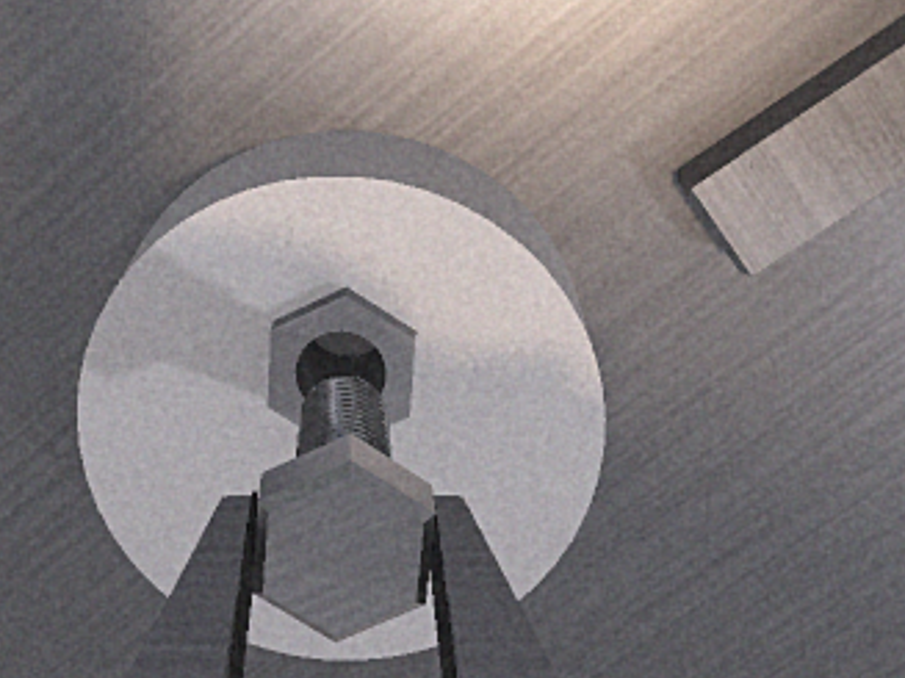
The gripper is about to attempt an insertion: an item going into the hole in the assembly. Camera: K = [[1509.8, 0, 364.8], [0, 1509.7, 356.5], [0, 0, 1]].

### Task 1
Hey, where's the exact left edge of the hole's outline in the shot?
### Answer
(295, 368)
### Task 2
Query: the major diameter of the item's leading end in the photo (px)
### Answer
88
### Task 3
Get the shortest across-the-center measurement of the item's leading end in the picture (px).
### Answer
81
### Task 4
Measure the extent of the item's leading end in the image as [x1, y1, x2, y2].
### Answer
[300, 375, 388, 456]
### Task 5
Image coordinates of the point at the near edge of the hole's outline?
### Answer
(346, 331)
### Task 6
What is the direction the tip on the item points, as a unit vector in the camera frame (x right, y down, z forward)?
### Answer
[-0.01, -0.33, 0.94]
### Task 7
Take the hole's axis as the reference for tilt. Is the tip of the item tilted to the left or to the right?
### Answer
The tip is tilted to the left.
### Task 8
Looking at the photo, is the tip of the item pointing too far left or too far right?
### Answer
It's pointing too far left.
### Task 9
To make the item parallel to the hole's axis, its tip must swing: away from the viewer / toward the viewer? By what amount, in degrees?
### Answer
2° toward
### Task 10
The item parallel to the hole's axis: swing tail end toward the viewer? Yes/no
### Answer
no
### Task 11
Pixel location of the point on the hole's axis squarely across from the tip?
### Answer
(337, 399)
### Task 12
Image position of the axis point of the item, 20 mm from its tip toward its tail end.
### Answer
(343, 478)
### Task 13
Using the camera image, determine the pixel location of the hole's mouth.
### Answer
(340, 374)
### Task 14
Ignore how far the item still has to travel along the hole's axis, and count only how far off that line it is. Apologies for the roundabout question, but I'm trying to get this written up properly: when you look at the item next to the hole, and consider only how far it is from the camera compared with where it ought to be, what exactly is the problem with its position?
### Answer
It's too far from the camera
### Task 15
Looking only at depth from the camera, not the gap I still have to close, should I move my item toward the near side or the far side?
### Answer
Toward the near side.
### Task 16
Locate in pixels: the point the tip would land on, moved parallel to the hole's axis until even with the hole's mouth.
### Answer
(347, 390)
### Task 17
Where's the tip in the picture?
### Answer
(344, 416)
